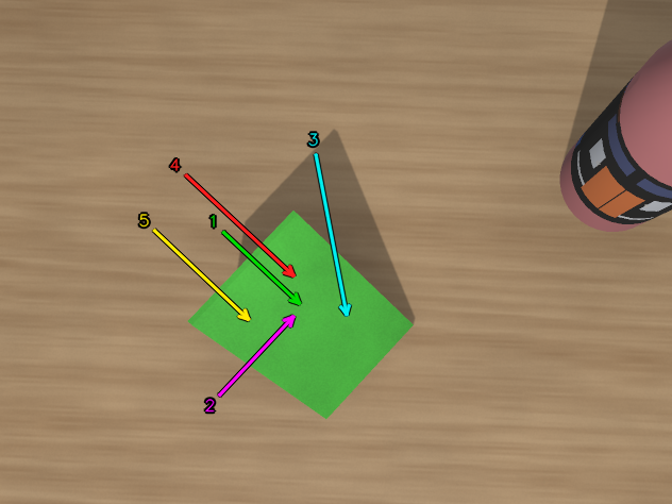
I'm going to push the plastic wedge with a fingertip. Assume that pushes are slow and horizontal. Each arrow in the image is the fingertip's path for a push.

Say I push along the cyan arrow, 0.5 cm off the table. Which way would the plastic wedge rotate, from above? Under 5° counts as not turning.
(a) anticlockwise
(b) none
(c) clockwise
c

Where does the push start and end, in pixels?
From (315, 154) to (346, 314)
